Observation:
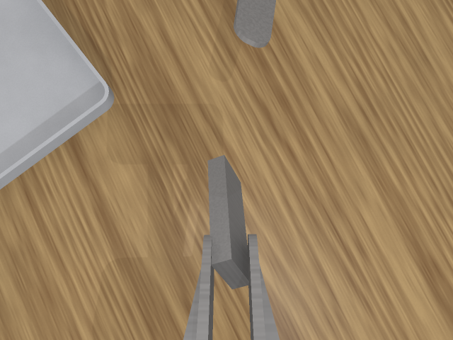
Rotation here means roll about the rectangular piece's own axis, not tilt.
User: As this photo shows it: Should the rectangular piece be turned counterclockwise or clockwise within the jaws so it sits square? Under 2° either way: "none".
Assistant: clockwise

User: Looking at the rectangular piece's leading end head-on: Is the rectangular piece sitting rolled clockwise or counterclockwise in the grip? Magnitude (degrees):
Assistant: clockwise, 22°

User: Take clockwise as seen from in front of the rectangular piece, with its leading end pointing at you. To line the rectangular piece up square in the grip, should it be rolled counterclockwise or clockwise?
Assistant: counterclockwise

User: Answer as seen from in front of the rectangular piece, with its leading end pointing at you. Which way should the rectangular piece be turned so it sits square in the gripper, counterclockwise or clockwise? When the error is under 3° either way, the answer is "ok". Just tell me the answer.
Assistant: counterclockwise
